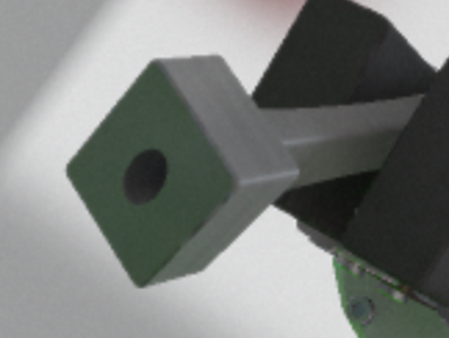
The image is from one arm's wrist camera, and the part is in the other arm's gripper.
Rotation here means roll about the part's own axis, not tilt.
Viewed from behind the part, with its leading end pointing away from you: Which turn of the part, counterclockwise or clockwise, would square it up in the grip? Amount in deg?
clockwise, 26 degrees
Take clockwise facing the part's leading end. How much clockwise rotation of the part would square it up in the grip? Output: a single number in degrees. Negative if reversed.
-26
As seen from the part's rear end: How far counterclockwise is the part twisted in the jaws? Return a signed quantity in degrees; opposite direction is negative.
26
